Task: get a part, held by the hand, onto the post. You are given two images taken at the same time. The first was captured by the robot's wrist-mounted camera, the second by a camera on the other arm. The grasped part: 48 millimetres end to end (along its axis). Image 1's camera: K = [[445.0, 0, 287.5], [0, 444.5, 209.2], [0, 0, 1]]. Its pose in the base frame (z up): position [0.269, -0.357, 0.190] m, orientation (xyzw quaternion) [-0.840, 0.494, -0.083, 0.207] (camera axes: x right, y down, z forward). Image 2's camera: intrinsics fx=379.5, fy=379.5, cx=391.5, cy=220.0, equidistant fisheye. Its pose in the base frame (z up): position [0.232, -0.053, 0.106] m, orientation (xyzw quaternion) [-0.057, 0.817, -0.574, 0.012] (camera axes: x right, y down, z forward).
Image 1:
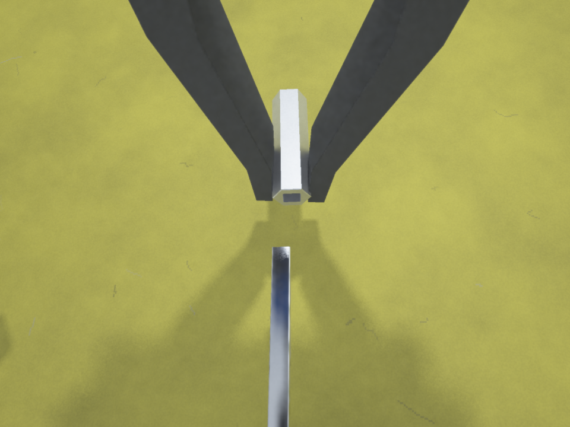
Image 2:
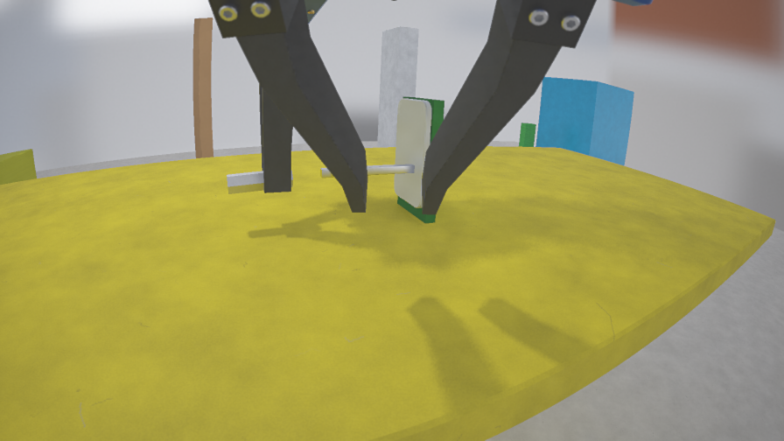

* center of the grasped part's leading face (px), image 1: (291, 197)
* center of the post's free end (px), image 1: (281, 250)
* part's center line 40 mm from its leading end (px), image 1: (289, 114)
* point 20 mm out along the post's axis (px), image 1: (282, 199)
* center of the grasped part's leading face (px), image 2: (291, 177)
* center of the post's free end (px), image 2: (321, 173)
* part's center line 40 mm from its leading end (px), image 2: (238, 183)
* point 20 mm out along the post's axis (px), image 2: (294, 174)
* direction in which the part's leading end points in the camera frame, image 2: [0.91, -0.12, 0.40]
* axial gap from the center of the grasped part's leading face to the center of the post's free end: 22.0 mm
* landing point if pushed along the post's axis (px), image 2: (320, 175)
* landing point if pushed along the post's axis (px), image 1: (291, 252)

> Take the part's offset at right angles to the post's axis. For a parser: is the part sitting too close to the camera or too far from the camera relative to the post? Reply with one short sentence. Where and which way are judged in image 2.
It is too far from the camera.

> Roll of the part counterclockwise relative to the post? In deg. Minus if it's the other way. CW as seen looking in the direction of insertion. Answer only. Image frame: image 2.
2

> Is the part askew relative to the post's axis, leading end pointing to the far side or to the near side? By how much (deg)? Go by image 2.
far side, 1°

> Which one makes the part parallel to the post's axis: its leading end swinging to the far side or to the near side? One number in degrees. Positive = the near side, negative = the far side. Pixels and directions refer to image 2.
1
